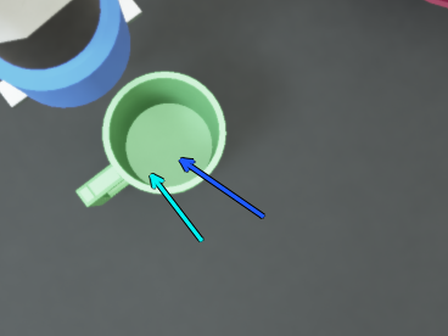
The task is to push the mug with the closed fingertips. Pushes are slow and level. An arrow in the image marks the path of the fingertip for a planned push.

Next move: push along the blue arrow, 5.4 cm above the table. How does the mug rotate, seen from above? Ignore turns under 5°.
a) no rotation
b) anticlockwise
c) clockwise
a
